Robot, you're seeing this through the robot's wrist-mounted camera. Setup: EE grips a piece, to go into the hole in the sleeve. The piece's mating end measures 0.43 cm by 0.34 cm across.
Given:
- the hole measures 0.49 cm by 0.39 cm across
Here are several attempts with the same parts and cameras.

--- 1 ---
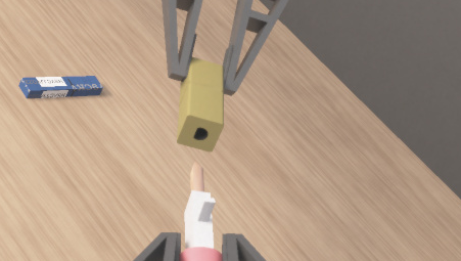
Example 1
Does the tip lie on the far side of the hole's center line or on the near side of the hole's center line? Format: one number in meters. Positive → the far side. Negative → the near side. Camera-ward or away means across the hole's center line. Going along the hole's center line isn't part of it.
0.0032
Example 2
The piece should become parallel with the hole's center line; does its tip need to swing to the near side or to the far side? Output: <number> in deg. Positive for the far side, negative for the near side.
3
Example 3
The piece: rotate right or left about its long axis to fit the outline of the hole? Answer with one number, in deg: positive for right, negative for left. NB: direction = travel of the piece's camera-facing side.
5
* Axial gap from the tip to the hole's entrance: 0.0098 m

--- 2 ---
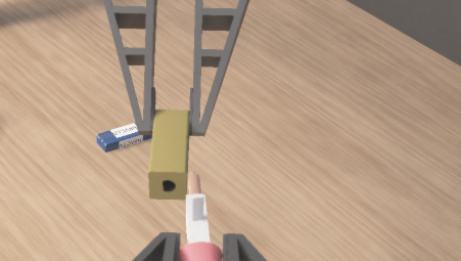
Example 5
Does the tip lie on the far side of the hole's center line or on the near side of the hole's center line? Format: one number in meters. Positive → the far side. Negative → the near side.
-0.0076
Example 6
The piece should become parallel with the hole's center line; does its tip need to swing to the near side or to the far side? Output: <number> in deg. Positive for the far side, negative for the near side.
-4
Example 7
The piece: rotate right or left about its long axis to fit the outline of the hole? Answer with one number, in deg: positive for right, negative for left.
0
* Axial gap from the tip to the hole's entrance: 0.0021 m

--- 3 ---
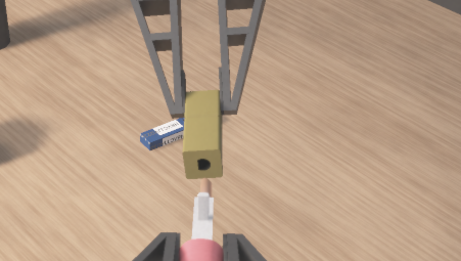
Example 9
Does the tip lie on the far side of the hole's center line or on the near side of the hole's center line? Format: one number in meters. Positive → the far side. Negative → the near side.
-0.0013
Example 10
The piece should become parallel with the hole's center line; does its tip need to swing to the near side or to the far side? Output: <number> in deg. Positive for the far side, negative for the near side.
-9
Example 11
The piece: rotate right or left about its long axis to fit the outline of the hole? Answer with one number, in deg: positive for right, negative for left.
-6
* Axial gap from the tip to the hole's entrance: 0.0083 m

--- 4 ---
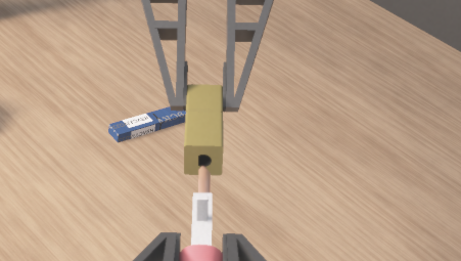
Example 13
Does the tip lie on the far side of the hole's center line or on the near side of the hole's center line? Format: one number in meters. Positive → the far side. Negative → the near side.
0.0000
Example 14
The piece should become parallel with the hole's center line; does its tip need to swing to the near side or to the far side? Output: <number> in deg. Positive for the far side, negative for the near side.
0
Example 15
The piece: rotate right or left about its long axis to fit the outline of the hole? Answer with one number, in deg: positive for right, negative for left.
0
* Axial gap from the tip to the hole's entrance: 0.0034 m

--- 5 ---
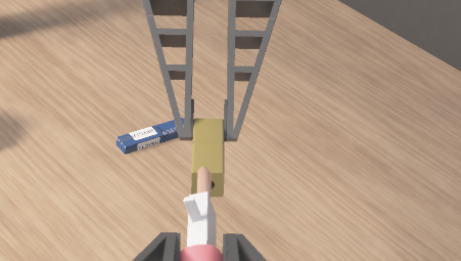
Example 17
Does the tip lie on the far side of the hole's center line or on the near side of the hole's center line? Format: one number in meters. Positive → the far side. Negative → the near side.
-0.0319
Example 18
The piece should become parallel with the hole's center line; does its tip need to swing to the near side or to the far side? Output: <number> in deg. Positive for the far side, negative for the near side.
0
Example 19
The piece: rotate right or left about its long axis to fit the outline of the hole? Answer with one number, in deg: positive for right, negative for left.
17
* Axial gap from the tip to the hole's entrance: 0.0273 m

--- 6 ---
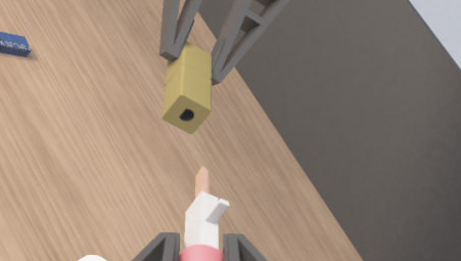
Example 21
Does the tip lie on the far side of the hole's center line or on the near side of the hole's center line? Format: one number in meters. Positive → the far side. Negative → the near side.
0.0040
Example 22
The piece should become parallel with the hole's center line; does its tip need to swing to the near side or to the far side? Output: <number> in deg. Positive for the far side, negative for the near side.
0
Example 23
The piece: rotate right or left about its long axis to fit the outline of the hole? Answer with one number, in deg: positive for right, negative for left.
5
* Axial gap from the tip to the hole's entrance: 0.0198 m
